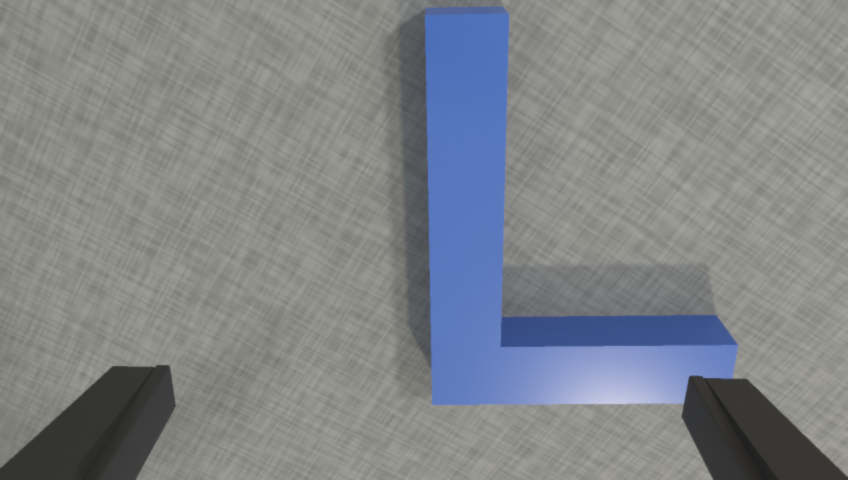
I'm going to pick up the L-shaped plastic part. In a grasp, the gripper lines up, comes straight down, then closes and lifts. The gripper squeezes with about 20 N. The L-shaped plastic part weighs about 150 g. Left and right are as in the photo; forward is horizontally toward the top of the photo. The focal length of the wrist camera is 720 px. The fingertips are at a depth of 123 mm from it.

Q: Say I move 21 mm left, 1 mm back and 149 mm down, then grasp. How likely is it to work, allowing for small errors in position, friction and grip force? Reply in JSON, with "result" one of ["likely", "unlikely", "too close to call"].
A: {"result": "unlikely"}

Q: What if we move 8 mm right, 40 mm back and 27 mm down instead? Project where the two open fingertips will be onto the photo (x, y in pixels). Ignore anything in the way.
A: [271, 464] and [656, 472]

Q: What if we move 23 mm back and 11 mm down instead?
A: [208, 448] and [649, 457]

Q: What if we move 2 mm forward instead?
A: [172, 376] and [685, 387]

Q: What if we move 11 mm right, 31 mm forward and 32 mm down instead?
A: [264, 158] and [712, 165]
